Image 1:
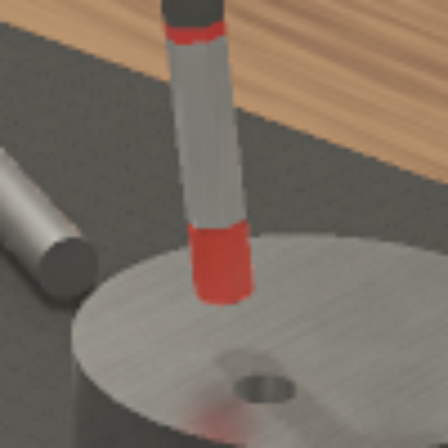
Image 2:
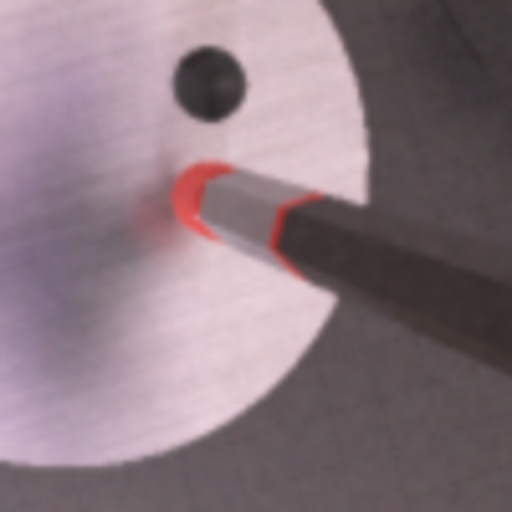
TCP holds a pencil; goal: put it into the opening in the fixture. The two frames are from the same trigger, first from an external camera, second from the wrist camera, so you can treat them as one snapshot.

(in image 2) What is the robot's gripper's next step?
Swing the pencil's tail end 4° left and 7° up in the image, pivoting on its leading end. Shift the pencil 2 mm right and 16 mm up in the image. Then guide it straight in.
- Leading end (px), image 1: (225, 296)
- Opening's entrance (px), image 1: (265, 389)
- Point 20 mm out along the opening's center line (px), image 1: (268, 275)
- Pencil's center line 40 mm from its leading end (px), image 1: (198, 58)
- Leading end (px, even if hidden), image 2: (205, 196)
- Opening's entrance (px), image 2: (209, 84)
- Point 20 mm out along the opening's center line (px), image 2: (241, 71)
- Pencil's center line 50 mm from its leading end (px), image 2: (328, 242)
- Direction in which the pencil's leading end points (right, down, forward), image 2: [-0.29, -0.10, 0.95]
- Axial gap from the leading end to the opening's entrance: 9 mm
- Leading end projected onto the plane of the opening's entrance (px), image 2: (192, 197)
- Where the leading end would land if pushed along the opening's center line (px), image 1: (224, 348)
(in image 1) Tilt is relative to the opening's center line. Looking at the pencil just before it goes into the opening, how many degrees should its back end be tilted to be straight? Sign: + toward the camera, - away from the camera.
+4°
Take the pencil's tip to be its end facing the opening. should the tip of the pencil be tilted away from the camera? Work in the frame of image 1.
yes
